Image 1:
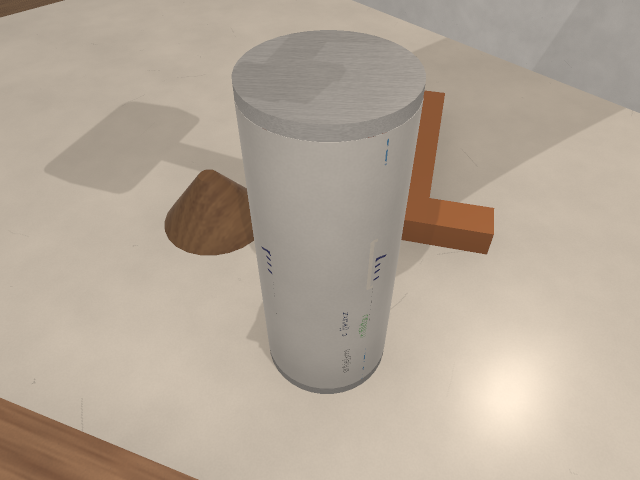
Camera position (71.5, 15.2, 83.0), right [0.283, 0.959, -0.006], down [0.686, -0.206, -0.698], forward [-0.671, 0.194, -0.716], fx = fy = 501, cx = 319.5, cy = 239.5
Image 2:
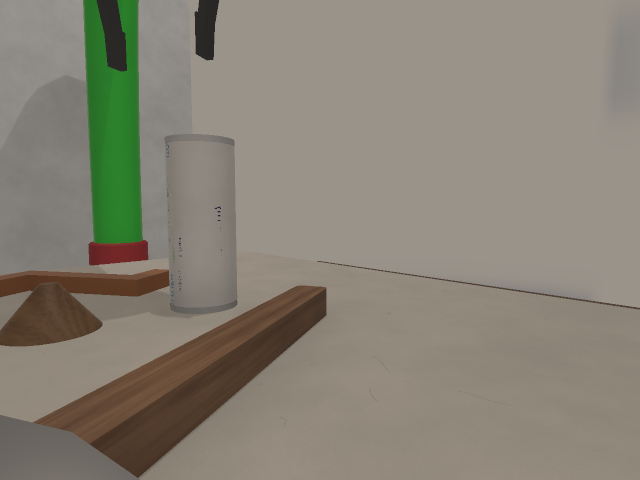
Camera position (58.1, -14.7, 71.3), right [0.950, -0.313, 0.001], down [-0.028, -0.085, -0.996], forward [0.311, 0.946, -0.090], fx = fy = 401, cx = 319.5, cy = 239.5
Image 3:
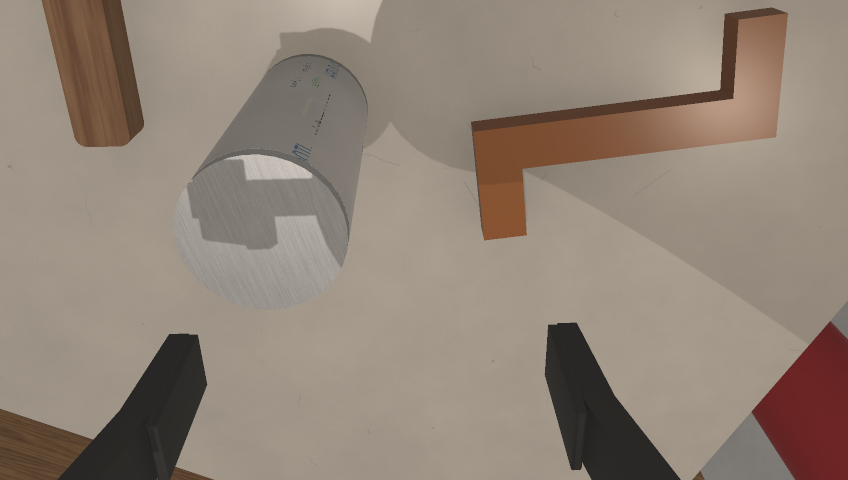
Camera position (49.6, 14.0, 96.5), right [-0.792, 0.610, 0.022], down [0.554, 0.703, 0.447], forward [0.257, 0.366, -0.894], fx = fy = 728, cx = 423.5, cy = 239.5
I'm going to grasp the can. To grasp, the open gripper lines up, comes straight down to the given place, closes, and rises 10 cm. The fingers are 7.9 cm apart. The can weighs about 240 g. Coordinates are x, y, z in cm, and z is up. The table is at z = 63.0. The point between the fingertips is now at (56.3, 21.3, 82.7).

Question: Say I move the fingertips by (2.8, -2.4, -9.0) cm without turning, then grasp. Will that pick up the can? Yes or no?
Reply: Yes
